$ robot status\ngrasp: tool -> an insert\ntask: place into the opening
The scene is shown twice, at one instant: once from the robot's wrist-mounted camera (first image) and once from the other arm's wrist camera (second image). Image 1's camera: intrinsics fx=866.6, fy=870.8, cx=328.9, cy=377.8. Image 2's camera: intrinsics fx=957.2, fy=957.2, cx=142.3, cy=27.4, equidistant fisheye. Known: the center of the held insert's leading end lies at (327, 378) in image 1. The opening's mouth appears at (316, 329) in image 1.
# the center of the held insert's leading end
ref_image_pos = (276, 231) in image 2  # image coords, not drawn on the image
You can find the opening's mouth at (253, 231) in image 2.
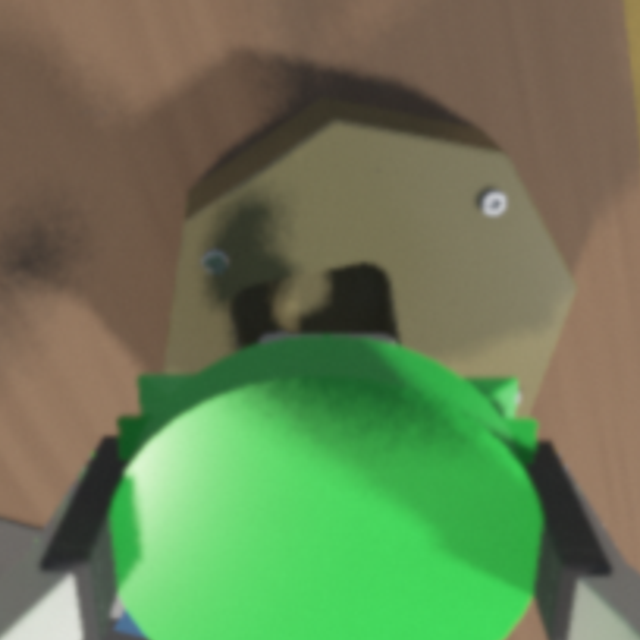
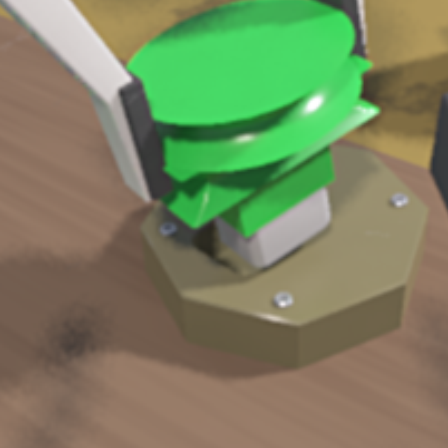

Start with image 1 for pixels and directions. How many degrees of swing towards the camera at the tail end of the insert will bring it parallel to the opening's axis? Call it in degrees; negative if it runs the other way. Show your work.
Leading end at (327, 378)
50 mm back along its center line: (326, 536)
If it were straight, that would be at (369, 561)
The difference has a component of 32.0 px nearer to the camera
At about 5.66 px/mm, that's 32.0 / 5.66 = 5.7 mm
Its tail end leans asin(5.7 / 50) = 7° that way, so its leading end points further from the camera
Final answer: -7

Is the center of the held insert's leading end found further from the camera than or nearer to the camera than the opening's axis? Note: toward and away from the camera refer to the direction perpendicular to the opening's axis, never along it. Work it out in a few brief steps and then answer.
Image 1: leading end at (327, 378), opening at (316, 329)
Image 2: leading end at (276, 231), opening at (253, 231)
Let g be the gap along the axis, d the offset away from image 1's camera, and s the offset to the right in image 1
s ≈ -0.1 mm
In image 1 it looks 9.2 mm out along the axis: 0.46 g + 0.89 d = 9.2
In image 2 it looks -0.2 mm out along the axis: 0.75 g - 0.44 d + 0.49 s = -0.2
Solving: g = 4.5 mm, d = 8.0 mm
Final answer: further

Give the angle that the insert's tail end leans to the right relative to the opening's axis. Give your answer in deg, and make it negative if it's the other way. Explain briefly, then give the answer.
Leading end at (327, 378)
50 mm back along its center line: (326, 536)
If it were straight, that would be at (369, 561)
The difference has a component of 36.0 px to the left
At about 7.43 px/mm, that's 36.0 / 7.43 = 4.8 mm
Its tail end leans asin(4.8 / 50) = 6° that way, so its leading end points to the right
Final answer: -6

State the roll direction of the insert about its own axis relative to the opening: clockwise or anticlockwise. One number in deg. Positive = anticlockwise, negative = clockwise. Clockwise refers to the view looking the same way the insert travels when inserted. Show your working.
Across its leading end, its midline runs from (262, 377) to (392, 378)
Matched to the opening, that would run from (263, 388) to (391, 367)
So it's rolled about 11° clockwise
Final answer: -11
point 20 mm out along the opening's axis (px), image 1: (329, 383)
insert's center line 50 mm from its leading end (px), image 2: (241, 71)
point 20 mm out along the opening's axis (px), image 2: (251, 173)
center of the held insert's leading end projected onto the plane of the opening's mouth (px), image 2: (276, 244)
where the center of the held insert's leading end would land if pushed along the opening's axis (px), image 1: (324, 366)

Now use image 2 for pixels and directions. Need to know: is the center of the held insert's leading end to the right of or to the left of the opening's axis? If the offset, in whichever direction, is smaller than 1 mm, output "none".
right

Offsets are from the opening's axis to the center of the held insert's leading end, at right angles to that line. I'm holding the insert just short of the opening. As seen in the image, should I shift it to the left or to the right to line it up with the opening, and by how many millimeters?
To the left, 6.0 mm

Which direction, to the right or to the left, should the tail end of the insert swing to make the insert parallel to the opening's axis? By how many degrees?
right, 9°

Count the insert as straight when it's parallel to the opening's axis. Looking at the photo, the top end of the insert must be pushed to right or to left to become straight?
right
